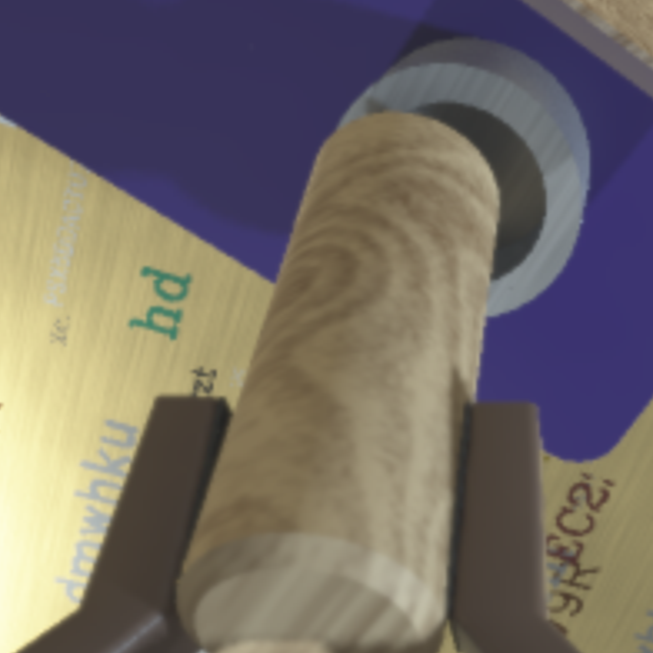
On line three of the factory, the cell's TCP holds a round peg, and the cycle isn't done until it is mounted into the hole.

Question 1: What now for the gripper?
Swing the round peg's tail end 17.4 degrees toward the top of the picture, pivoting on its leading end. Move the round peg 5.1 mm to the right and 2.2 mm toward the bottom of the picture. Then guide it straight in.
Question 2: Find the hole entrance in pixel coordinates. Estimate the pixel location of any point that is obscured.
(454, 198)
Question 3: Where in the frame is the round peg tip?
(408, 188)
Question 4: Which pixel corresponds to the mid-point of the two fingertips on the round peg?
(355, 428)
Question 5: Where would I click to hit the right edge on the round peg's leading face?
(483, 187)
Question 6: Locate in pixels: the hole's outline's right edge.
(546, 198)
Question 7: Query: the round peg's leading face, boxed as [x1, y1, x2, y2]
[332, 119, 483, 251]
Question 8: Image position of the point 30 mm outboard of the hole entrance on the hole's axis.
(413, 271)
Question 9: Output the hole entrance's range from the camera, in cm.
16.5 cm
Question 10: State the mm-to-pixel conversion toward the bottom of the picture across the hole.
7.7
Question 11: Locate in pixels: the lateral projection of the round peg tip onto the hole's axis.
(450, 205)
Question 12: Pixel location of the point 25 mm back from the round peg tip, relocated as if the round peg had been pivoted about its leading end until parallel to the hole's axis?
(366, 248)
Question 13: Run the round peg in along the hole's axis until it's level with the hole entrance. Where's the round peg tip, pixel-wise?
(413, 180)
